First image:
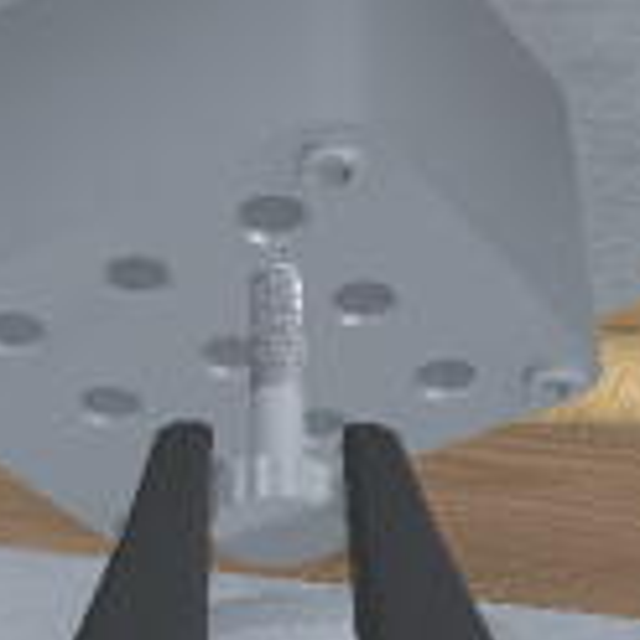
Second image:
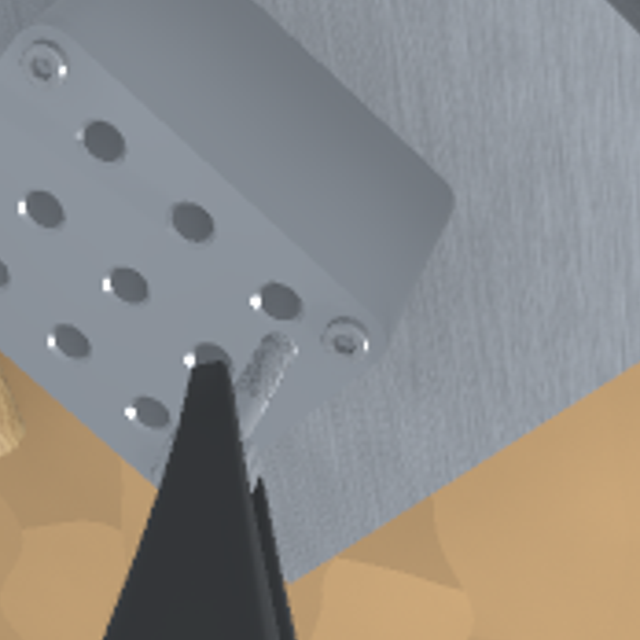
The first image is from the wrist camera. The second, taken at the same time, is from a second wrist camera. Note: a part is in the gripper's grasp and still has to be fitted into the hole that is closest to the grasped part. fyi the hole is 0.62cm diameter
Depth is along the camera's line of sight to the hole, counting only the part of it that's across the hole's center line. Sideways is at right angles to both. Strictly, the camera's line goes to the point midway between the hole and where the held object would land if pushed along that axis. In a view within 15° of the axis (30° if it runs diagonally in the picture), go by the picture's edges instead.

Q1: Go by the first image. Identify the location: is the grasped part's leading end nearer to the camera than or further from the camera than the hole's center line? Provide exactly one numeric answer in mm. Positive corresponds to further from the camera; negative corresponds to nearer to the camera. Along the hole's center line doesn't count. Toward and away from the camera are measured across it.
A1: -3.8
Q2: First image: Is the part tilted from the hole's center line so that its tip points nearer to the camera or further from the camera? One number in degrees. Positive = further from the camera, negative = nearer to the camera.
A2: 0
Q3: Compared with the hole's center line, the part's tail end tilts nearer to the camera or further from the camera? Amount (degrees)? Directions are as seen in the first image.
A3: 0 deg
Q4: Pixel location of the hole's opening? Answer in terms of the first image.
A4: (272, 220)
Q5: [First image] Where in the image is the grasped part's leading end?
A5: (275, 277)
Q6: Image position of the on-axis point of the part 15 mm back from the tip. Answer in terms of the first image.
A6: (277, 410)
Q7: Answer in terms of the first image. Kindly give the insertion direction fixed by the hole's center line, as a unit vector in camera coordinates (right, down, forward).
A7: [0.01, -0.79, 0.62]
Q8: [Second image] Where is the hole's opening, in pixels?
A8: (277, 305)
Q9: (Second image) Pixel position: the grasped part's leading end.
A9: (279, 346)
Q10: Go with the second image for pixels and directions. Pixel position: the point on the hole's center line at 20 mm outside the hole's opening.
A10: (226, 388)
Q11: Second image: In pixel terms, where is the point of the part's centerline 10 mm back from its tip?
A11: (253, 390)
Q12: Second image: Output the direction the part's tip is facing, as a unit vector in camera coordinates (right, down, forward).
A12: [0.38, -0.54, 0.75]
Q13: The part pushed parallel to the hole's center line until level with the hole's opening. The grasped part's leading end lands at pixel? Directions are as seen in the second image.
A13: (303, 305)
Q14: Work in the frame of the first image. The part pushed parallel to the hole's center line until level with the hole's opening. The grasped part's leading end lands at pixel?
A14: (274, 195)
